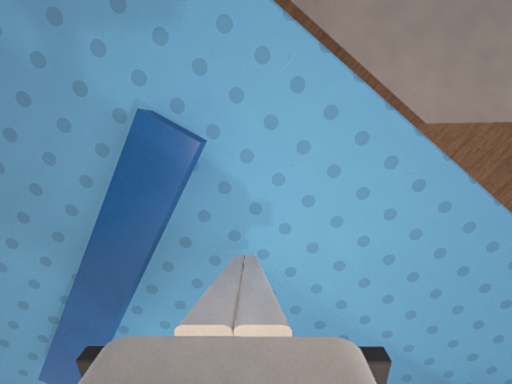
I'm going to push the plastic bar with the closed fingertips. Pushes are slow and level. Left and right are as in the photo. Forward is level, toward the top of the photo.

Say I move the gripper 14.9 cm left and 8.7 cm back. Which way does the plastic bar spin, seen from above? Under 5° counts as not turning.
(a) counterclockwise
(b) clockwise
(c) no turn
b

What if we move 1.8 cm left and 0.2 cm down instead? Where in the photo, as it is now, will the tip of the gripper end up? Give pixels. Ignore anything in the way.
[219, 255]

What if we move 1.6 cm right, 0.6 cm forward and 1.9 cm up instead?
[270, 267]

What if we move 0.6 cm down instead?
[245, 252]

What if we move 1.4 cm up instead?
[243, 271]
